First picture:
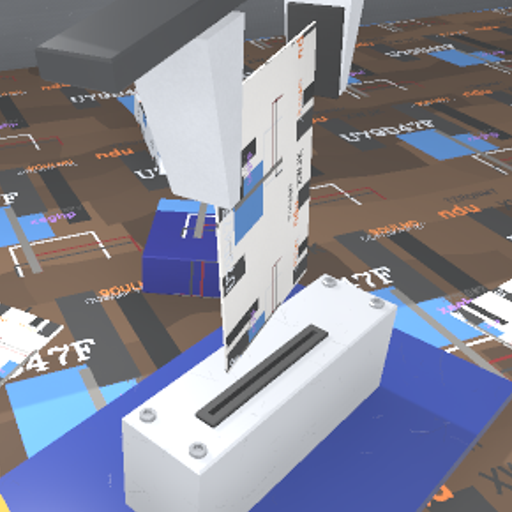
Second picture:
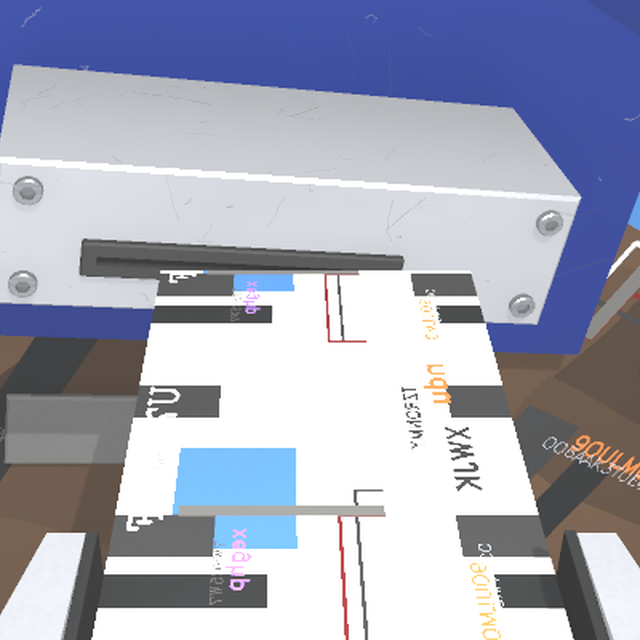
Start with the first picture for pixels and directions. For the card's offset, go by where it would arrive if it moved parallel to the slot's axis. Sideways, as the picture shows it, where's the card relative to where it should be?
Too far left
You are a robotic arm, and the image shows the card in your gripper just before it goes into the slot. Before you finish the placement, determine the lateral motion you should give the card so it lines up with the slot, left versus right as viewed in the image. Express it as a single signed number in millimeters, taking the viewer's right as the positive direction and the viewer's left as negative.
+1.1 mm
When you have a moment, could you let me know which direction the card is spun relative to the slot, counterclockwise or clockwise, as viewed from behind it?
Counterclockwise
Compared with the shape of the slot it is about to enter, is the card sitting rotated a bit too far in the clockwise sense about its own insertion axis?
No
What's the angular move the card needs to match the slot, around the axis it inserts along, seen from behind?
9 degrees clockwise
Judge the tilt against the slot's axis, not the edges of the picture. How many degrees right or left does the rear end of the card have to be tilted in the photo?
5° right.
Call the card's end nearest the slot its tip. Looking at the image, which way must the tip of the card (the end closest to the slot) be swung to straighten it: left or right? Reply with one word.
left
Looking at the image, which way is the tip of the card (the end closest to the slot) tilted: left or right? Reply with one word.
right
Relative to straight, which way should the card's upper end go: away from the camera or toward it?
Its upper end should go away from the camera.
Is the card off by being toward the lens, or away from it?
Away from the lens, 12.4 mm.
